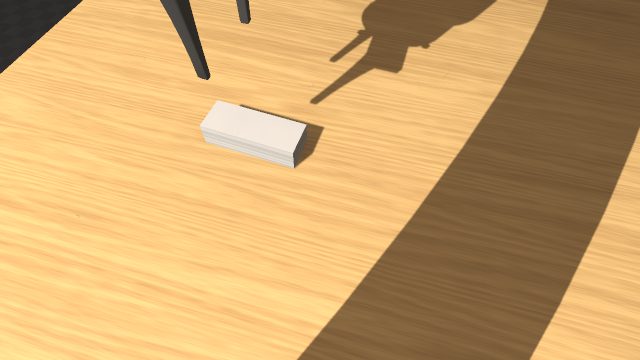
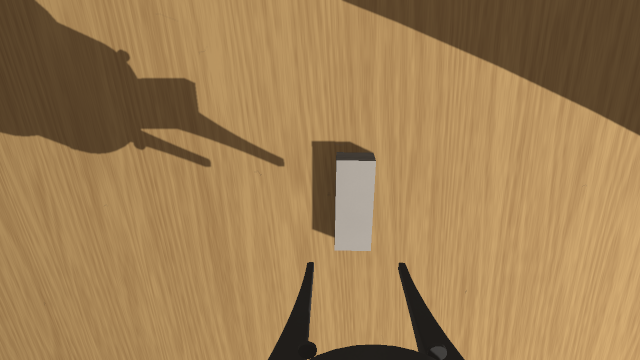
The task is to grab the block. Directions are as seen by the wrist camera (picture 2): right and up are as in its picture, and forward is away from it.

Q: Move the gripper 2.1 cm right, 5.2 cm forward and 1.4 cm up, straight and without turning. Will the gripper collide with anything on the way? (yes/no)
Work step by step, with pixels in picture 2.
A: Path of the gripper's tip: [355, 266] to [384, 223]
Height above the table: 6.3 cm to 0.9 cm
After 5.2 cm, a finger hits the block at [347, 223].
Answer: yes
